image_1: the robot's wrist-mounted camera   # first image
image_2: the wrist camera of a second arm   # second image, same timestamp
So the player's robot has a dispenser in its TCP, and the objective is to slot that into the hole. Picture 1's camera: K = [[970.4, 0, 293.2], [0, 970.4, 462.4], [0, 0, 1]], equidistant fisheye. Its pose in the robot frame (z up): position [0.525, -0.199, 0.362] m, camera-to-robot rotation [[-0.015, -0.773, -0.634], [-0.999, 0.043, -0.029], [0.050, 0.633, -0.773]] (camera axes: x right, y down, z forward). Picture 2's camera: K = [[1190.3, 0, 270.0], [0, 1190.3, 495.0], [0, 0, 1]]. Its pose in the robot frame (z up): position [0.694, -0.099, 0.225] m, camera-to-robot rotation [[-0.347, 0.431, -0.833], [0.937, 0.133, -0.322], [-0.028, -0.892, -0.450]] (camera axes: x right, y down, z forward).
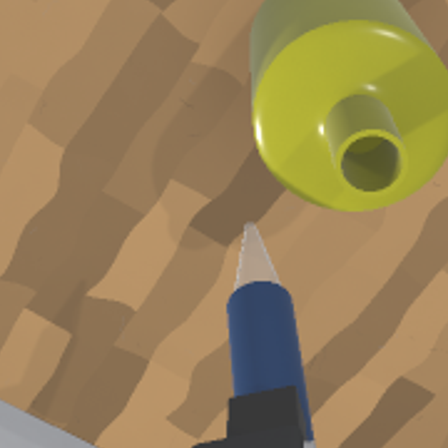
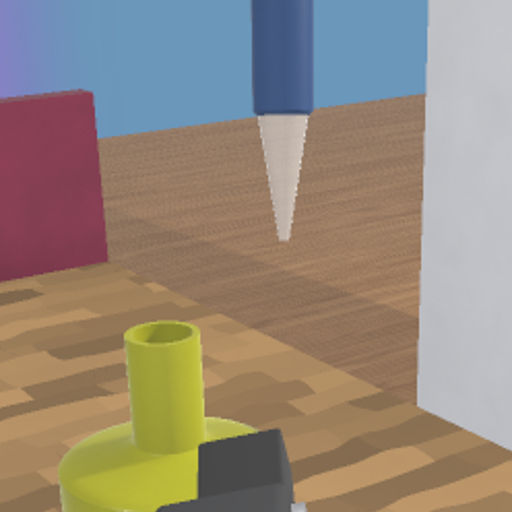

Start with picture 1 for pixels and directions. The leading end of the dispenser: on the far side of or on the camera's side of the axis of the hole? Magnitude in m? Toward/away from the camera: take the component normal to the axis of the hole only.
0.0005 m to the far side
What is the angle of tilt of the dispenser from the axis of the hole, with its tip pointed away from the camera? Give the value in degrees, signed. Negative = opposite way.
-10.9
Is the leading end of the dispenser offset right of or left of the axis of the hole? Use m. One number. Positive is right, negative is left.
-0.0325
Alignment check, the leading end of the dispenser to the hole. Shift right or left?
right
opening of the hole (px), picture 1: x=371, y=164
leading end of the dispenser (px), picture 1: x=250, y=226
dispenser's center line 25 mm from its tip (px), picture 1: x=258, y=292
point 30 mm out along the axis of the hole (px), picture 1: x=387, y=211
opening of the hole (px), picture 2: x=162, y=333
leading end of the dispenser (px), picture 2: x=283, y=240
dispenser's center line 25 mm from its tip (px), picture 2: x=283, y=133
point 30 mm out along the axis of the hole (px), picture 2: x=153, y=217
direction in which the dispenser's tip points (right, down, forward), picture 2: [0.01, 0.96, 0.27]
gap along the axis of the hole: 0.0249 m
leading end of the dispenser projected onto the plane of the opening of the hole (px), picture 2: x=286, y=337
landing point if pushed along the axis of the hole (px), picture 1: x=249, y=186
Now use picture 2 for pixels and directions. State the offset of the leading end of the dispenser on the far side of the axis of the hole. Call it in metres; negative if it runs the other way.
-0.0078
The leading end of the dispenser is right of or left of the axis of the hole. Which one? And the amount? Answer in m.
0.0316 m right
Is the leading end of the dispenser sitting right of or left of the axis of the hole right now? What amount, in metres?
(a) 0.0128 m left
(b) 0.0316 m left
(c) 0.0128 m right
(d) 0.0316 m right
d
